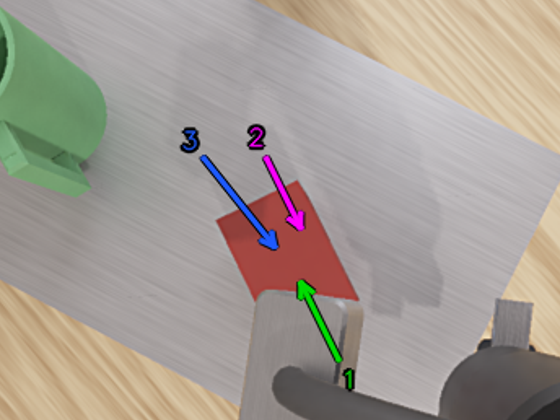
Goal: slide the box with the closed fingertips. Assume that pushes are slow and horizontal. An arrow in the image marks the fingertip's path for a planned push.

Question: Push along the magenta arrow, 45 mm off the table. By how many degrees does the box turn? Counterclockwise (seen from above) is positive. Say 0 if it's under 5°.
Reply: -24

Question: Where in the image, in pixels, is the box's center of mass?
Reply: [292, 262]

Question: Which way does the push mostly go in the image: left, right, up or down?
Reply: down

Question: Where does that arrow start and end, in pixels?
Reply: From [266, 157] to [300, 227]
